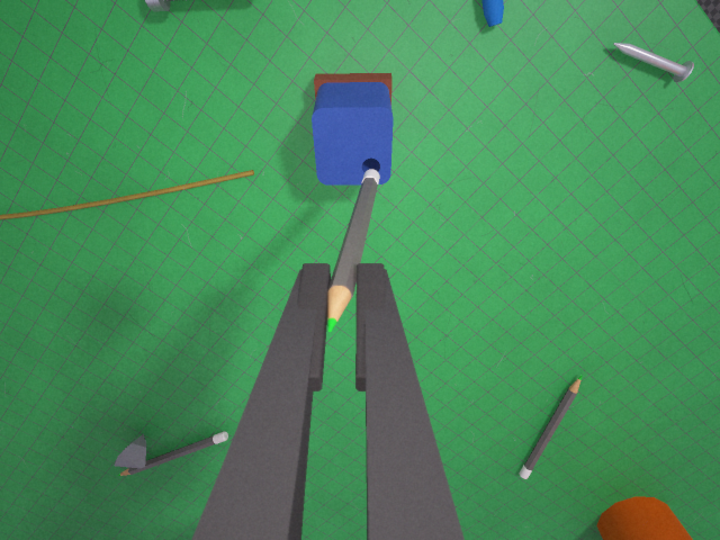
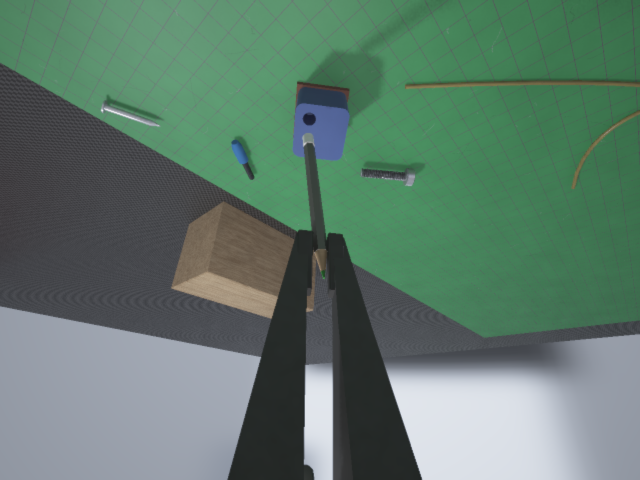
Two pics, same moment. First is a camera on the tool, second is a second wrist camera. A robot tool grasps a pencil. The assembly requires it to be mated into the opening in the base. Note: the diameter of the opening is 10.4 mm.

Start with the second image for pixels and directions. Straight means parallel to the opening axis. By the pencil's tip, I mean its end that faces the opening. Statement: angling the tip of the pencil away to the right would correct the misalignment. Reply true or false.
true

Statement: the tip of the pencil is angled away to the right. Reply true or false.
false

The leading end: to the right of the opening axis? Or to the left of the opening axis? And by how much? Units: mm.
left, 0.2 mm

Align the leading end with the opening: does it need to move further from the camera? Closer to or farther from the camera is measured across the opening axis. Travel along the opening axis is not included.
no

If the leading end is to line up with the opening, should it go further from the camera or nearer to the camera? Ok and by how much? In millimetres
nearer, 5.3 mm

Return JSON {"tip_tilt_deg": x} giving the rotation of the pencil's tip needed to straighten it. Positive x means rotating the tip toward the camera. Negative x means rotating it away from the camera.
{"tip_tilt_deg": -10.4}

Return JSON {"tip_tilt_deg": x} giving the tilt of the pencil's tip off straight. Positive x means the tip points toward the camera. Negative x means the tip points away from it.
{"tip_tilt_deg": 10.4}
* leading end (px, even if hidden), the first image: (371, 176)
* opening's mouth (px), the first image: (371, 166)
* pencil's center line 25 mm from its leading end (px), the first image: (367, 194)
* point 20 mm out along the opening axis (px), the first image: (371, 185)
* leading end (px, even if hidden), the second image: (307, 136)
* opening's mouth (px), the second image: (309, 119)
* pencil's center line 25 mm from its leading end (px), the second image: (310, 158)
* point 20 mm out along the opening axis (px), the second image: (308, 129)
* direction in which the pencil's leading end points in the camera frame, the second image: [-0.09, -0.80, 0.59]
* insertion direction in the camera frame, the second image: [0.00, -0.68, 0.74]
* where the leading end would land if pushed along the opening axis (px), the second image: (308, 125)
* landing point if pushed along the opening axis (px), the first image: (371, 158)
